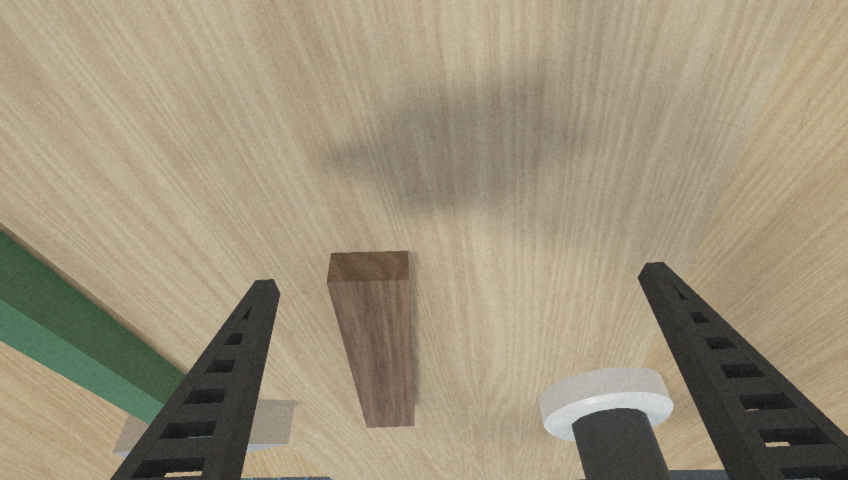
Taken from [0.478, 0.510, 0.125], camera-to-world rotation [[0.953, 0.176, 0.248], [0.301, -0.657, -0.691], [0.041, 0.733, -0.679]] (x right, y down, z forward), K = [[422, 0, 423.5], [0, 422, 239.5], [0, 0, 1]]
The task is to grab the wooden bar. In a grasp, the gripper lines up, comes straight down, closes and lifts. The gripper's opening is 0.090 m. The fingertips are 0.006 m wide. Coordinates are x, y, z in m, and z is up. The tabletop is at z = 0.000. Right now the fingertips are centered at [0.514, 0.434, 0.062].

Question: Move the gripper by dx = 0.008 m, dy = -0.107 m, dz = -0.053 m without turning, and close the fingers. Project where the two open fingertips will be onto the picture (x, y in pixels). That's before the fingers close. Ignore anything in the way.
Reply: [300, 326] and [476, 318]

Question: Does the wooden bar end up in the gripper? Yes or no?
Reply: Yes
